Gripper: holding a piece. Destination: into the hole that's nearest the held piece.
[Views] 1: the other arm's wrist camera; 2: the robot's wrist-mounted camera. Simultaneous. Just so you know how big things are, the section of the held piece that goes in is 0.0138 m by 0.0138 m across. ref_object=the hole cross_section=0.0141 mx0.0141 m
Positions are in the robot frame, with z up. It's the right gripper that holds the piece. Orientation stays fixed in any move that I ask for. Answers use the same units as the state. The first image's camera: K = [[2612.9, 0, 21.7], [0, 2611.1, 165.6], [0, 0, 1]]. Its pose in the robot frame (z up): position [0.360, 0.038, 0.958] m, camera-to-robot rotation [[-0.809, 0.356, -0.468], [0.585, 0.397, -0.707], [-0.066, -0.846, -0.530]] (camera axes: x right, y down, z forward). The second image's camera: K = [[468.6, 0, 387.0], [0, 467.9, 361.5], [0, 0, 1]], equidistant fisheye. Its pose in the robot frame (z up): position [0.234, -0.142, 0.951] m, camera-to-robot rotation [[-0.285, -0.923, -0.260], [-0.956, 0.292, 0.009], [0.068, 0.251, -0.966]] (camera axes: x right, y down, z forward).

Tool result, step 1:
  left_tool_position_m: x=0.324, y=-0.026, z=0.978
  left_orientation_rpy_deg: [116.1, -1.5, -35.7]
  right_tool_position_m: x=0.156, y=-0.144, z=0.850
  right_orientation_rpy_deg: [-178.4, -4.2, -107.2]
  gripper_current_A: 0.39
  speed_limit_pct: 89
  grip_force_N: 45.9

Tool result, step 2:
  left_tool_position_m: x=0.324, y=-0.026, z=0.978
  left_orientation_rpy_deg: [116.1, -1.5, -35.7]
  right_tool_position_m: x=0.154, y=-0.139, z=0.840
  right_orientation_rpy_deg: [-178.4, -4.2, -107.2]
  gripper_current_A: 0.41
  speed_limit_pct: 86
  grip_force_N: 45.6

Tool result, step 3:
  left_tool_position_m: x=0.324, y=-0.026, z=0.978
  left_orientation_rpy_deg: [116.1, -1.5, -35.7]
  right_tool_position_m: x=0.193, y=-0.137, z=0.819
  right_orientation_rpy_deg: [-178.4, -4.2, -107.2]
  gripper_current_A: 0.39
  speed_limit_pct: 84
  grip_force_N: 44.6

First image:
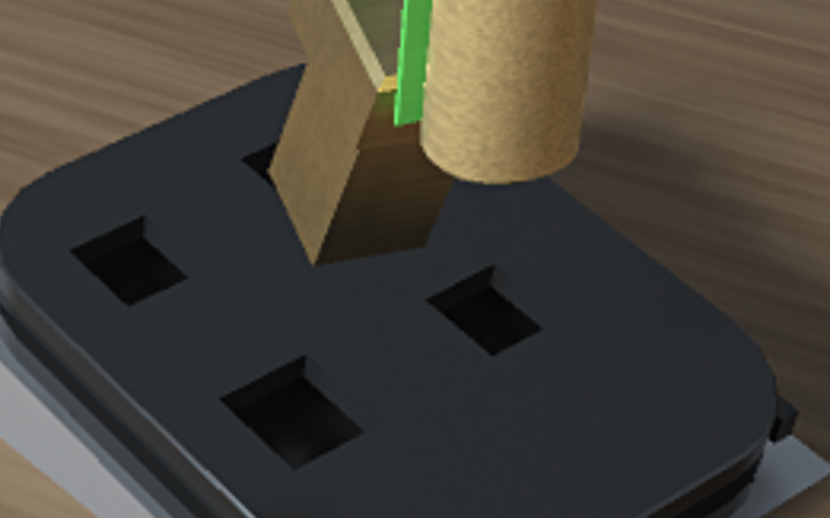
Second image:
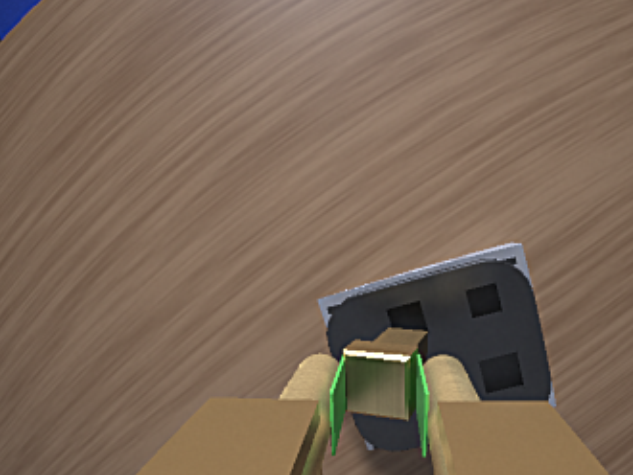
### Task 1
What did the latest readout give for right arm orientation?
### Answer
[-178.4, -4.2, -107.2]
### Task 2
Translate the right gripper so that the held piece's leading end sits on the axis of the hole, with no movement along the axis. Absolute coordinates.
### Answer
x=0.196, y=-0.136, z=0.819
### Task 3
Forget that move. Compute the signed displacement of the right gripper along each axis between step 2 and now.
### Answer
x=0.039, y=0.002, z=-0.021
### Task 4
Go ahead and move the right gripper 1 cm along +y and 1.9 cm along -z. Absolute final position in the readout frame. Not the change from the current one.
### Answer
x=0.193, y=-0.127, z=0.800
